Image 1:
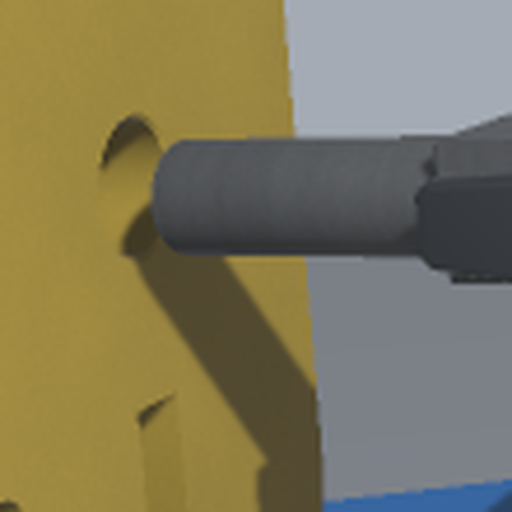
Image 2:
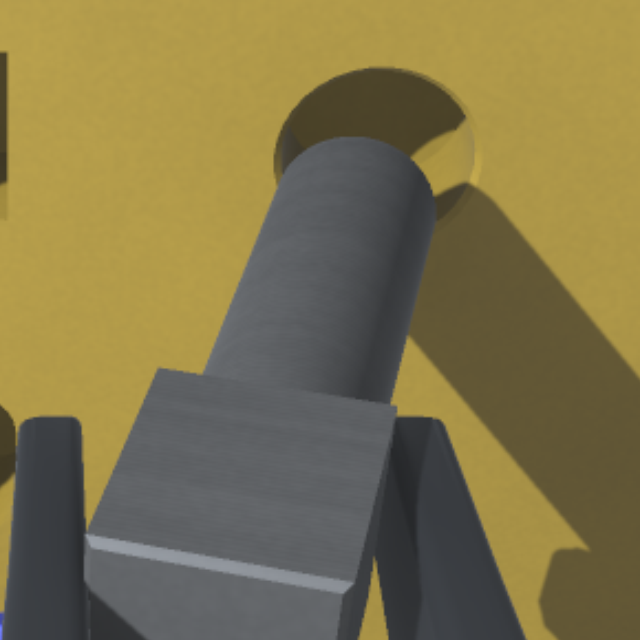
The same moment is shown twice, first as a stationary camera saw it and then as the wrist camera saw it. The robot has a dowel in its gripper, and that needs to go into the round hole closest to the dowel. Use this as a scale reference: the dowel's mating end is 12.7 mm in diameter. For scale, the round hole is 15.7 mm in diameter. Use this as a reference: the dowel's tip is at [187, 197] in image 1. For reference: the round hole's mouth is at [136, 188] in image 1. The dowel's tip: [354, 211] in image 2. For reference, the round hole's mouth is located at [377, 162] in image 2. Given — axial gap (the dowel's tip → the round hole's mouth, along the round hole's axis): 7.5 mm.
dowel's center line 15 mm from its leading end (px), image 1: [296, 197]
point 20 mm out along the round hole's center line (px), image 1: [295, 191]
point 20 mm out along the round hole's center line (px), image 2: [380, 294]
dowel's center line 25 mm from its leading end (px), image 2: [302, 373]
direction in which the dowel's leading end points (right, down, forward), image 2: [0.27, -0.58, 0.77]
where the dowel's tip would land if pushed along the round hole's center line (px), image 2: [353, 165]
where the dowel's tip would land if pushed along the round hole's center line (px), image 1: [129, 196]
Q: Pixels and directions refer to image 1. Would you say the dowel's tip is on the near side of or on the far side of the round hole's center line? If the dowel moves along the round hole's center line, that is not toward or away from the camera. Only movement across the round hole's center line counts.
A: near side
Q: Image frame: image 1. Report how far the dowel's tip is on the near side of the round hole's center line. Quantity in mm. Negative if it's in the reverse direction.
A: +1.7
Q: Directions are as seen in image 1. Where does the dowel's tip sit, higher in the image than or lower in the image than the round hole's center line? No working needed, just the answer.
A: lower
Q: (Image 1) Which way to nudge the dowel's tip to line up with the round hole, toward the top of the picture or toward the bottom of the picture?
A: up
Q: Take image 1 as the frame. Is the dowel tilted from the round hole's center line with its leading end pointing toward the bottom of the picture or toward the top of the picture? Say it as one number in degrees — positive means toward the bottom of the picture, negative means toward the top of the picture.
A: +1
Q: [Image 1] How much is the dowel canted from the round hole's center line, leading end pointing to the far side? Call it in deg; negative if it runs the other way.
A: +9
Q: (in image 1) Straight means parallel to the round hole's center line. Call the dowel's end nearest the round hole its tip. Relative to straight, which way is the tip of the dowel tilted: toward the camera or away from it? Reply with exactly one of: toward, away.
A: away
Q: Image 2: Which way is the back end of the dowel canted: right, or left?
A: It's canted left.
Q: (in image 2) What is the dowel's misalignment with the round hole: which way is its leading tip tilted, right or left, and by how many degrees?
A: Right, 8 degrees
